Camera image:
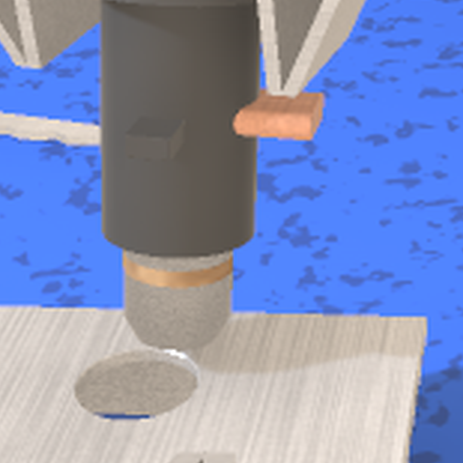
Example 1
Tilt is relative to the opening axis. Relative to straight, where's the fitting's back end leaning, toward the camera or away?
It's leaning away from the camera.

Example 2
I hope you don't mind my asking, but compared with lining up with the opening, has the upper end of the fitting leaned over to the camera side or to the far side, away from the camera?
Far side

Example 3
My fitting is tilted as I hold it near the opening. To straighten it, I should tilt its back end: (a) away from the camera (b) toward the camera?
b

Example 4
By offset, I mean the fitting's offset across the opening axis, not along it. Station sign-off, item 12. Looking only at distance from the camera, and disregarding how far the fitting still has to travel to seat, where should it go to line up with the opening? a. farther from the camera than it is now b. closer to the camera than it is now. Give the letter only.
b

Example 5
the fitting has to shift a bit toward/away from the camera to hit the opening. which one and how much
toward, 4.0 mm

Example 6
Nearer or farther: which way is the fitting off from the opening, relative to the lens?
Farther

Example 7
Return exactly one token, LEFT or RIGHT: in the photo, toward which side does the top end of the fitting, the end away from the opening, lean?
RIGHT

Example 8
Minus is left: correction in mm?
-5.8 mm
